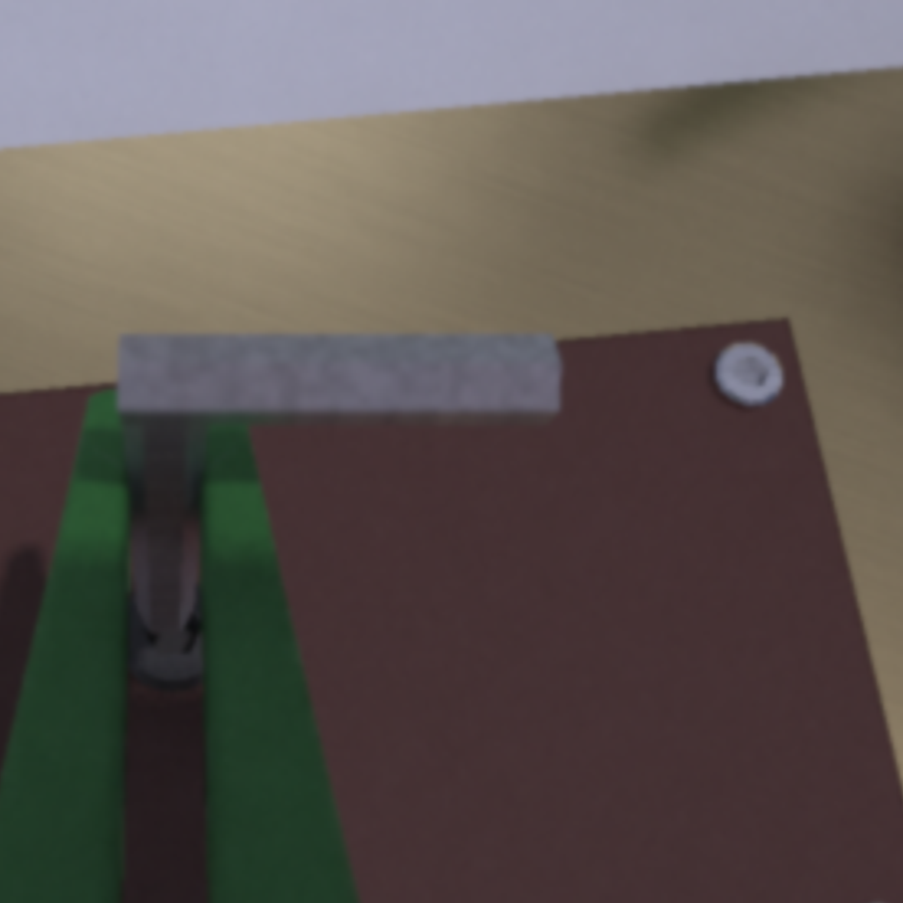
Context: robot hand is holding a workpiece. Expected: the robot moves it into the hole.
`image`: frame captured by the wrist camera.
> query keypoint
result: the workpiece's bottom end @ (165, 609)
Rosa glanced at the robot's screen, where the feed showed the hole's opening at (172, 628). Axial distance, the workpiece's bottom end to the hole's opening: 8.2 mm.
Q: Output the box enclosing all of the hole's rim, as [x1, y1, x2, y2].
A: [144, 601, 201, 655]

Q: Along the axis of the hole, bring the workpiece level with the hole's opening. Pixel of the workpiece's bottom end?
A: (165, 631)

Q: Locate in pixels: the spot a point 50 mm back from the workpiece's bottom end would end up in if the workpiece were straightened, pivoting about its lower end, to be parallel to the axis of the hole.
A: (165, 376)

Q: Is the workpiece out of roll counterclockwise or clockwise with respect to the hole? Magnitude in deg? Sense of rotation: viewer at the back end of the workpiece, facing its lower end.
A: clockwise, 6 deg
